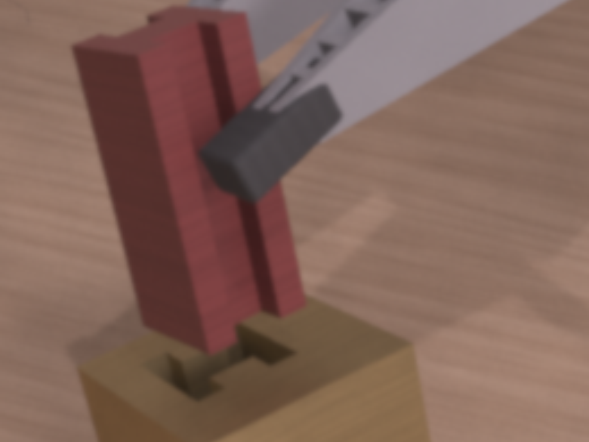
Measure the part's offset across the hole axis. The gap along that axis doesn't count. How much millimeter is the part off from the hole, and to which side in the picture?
2.8 mm to the right
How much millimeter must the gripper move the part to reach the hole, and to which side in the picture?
2.8 mm to the left
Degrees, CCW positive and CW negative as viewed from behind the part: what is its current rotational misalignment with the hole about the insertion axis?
4°
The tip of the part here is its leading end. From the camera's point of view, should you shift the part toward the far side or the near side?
The far side
